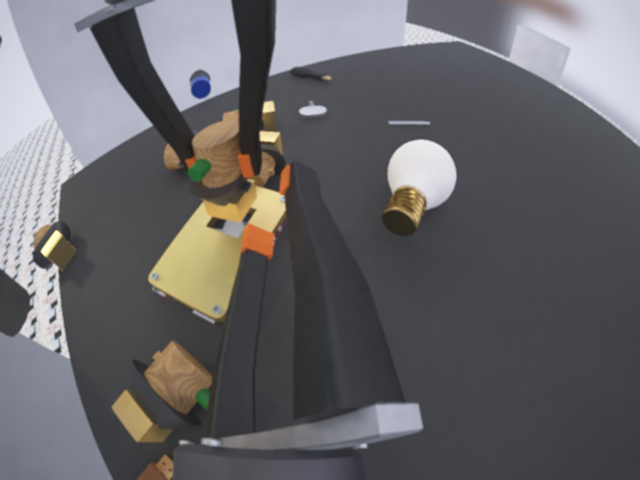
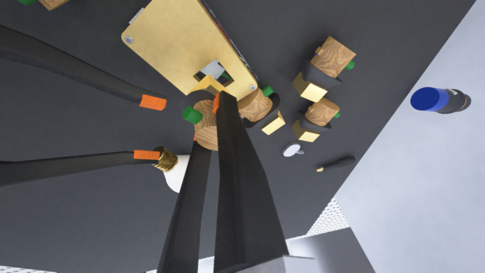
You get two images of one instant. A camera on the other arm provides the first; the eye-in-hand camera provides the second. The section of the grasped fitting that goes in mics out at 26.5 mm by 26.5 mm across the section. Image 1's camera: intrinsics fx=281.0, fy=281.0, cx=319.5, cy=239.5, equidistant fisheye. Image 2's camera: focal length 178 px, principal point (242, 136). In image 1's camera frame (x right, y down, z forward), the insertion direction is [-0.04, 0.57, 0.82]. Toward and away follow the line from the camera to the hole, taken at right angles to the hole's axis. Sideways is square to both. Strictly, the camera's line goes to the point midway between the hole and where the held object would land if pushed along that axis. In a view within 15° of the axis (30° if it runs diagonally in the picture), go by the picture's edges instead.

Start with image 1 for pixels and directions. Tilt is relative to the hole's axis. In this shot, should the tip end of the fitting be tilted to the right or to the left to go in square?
It should be tilted to the right.
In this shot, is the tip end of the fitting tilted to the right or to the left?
It's tilted to the left.
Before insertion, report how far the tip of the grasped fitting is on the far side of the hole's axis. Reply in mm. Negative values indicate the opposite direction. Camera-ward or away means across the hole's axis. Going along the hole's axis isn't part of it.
-4.9
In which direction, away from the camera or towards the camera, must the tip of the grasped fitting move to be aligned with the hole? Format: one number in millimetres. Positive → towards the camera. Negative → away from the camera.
-4.9
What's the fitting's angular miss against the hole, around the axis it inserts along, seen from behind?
5.3 degrees counterclockwise
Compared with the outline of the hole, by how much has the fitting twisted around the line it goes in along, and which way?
Anticlockwise, 5.3°.
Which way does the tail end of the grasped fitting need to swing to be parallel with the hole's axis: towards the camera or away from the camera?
towards
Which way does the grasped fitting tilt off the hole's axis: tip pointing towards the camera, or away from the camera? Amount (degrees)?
towards, 6.6°
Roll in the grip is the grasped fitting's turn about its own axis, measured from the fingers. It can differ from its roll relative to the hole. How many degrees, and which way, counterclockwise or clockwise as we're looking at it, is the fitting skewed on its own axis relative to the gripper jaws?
15.9 degrees clockwise
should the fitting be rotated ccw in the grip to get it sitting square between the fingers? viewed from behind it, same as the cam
yes
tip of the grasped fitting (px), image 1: (232, 207)
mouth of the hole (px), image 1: (230, 217)
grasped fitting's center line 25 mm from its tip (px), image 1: (226, 178)
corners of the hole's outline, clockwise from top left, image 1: (225, 199), (256, 209), (237, 238), (205, 225)
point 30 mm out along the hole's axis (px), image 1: (222, 189)
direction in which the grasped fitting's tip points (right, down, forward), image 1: [-0.03, 0.67, 0.75]
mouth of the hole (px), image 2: (214, 79)
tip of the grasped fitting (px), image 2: (208, 90)
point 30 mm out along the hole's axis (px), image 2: (214, 97)
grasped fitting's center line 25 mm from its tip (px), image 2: (212, 109)
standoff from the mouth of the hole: 15.2 mm
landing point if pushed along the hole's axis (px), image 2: (208, 81)
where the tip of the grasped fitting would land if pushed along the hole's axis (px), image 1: (236, 220)
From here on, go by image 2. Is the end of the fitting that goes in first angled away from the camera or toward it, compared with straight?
toward
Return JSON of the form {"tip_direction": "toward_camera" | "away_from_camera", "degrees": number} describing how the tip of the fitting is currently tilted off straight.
{"tip_direction": "toward_camera", "degrees": 2.4}
